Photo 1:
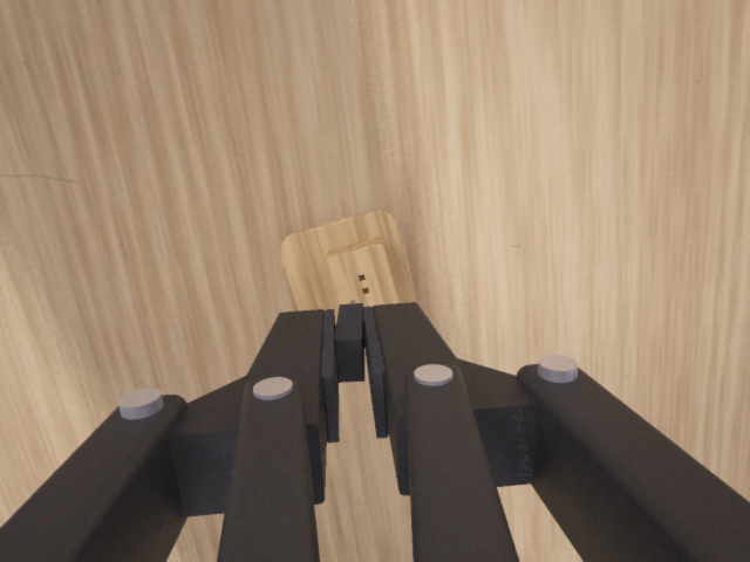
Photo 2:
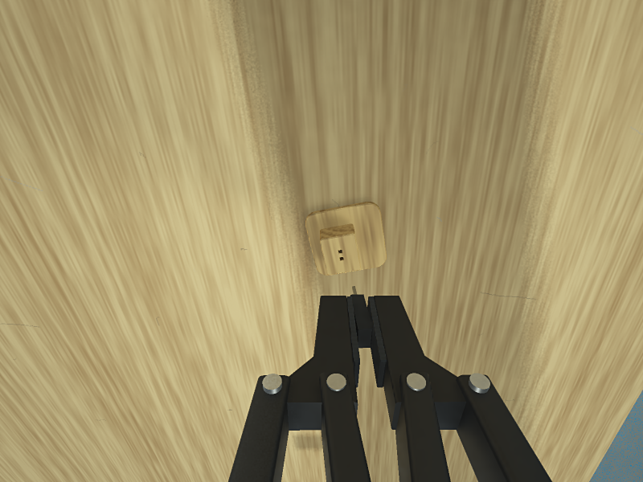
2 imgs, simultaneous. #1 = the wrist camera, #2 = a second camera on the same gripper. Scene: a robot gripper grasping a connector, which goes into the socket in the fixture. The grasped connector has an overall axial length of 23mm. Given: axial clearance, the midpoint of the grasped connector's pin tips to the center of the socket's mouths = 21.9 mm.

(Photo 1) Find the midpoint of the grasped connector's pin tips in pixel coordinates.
(353, 310)
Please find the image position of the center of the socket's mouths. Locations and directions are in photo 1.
(364, 284)
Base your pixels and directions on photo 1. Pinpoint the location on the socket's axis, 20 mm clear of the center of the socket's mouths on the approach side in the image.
(369, 312)
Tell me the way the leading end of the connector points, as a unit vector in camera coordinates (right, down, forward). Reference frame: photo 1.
[-0.01, -0.29, 0.96]
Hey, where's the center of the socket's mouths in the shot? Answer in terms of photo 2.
(340, 255)
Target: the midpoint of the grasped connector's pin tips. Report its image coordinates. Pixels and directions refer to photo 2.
(353, 291)
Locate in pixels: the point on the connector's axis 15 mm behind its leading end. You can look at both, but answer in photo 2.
(360, 319)
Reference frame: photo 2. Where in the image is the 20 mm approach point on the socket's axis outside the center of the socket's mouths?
(343, 285)
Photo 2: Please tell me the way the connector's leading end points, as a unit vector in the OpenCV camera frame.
[-0.07, -0.50, 0.87]
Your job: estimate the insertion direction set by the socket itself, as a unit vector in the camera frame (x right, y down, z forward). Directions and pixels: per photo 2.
[-0.01, -0.50, 0.86]
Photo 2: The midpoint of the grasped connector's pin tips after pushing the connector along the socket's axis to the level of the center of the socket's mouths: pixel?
(348, 257)
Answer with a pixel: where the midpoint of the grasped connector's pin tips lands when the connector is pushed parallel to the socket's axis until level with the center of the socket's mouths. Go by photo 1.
(350, 280)
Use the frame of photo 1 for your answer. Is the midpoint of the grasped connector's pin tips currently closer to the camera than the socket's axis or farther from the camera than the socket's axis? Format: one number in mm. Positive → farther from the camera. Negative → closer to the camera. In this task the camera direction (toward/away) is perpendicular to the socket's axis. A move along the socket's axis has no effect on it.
-1.5
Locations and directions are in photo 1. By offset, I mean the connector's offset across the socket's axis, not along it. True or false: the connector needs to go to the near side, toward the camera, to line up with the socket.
False
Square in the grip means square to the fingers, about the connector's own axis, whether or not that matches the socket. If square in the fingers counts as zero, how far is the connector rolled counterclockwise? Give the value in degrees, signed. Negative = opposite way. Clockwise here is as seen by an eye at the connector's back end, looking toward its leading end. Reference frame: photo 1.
0.0
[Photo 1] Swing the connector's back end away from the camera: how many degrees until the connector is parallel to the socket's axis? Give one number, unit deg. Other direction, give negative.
-0.2
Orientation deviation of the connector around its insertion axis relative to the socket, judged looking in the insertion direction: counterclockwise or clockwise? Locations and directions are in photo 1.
clockwise
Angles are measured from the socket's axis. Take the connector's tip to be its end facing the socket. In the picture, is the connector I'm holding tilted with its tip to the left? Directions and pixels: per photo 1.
No
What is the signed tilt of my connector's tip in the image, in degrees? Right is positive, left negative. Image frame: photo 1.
3.7°
